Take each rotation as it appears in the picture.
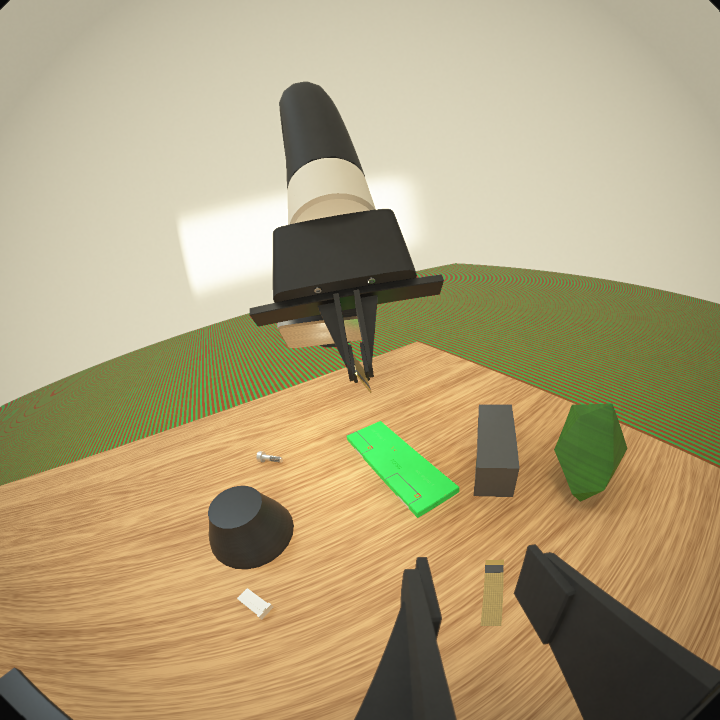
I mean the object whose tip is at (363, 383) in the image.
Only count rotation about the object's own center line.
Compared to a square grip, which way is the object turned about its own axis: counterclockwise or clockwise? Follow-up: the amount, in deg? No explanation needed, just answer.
counterclockwise, 28°
